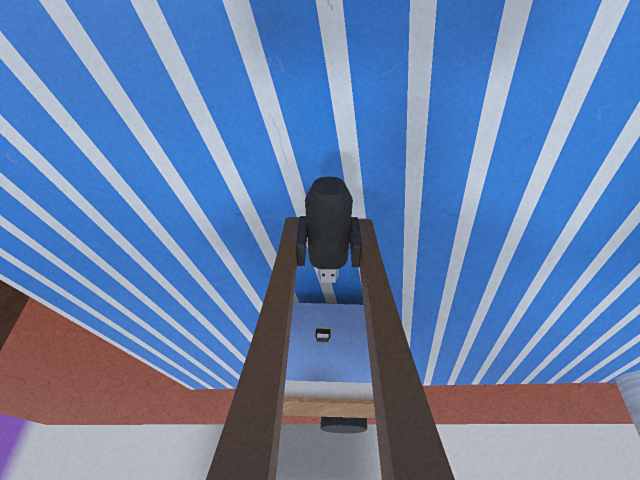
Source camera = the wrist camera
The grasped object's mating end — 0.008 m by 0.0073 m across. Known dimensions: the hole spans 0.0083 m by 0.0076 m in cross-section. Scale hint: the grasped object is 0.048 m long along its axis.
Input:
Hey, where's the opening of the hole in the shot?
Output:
(322, 335)
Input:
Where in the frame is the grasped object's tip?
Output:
(328, 274)
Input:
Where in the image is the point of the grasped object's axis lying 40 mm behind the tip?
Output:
(328, 205)
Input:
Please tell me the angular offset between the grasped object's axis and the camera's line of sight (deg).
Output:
32°
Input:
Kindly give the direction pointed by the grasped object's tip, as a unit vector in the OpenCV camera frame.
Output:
[0.01, 0.60, 0.80]
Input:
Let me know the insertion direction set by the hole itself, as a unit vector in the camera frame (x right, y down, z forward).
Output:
[-0.02, 0.58, 0.81]
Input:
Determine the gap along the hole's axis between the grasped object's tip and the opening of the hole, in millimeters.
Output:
72.9 mm
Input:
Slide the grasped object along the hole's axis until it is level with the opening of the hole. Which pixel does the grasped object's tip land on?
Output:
(324, 342)
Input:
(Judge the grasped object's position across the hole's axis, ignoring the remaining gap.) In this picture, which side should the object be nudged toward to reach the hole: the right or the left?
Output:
It should be nudged toward the left.
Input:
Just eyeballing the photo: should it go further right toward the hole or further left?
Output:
It should go further left.
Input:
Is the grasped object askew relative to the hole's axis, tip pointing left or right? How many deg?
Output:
Right, 1°
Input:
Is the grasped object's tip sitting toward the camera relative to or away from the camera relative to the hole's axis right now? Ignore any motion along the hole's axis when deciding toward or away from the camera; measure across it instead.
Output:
Toward
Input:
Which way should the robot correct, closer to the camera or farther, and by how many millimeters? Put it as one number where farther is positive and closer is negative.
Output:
+4.0 mm
